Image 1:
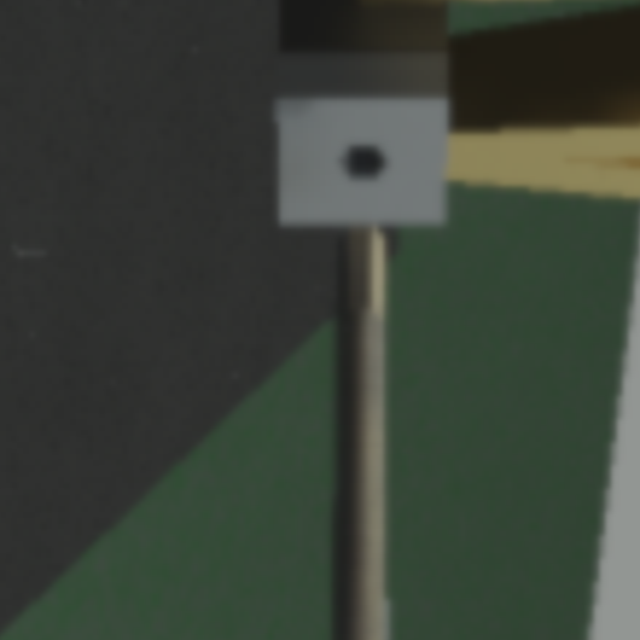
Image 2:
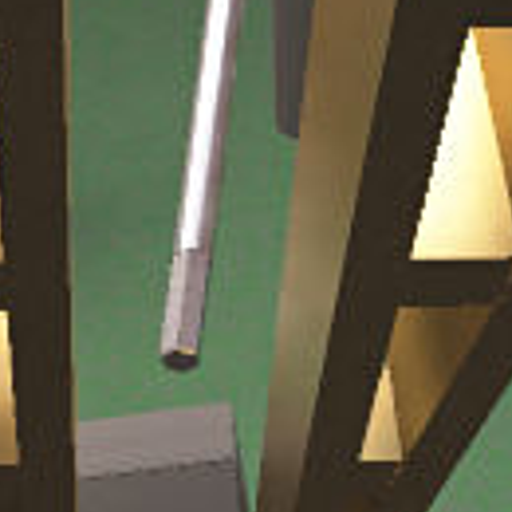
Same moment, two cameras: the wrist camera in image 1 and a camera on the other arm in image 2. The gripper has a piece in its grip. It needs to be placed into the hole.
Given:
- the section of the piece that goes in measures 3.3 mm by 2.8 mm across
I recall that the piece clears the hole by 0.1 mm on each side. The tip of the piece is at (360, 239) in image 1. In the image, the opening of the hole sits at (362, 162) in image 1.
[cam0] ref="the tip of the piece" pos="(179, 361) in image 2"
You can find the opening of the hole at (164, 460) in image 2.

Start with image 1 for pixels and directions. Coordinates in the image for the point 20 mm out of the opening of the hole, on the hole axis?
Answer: (363, 371)

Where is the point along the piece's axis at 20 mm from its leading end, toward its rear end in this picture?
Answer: (359, 424)

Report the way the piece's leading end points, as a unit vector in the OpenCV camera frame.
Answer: [0.01, -0.76, 0.64]

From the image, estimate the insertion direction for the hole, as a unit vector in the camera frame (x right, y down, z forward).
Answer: [0.00, -0.85, 0.52]

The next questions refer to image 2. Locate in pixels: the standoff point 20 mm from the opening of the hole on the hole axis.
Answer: (153, 258)

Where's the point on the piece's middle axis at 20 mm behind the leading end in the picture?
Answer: (203, 170)

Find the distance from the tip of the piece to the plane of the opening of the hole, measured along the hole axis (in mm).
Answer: 9.2

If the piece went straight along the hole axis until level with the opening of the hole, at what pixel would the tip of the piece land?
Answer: (185, 458)

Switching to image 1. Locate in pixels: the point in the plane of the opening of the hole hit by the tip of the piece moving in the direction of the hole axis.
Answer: (360, 145)

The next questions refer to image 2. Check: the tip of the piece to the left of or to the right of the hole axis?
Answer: right

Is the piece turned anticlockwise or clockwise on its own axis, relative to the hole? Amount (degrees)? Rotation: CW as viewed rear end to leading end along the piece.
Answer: Can't tell exactly from this view: probably between 6.0° clockwise and 24.0° anticlockwise. I'd look again from closer, or from another side.

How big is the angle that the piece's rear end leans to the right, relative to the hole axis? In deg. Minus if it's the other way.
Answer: 8.6

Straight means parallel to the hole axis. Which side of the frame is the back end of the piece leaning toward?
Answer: Right

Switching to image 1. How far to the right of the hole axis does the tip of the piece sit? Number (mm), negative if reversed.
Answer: -0.2

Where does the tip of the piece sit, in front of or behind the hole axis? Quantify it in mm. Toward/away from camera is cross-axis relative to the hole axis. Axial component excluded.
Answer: 1.6 mm in front

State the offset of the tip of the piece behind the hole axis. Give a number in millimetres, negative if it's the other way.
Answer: -1.6
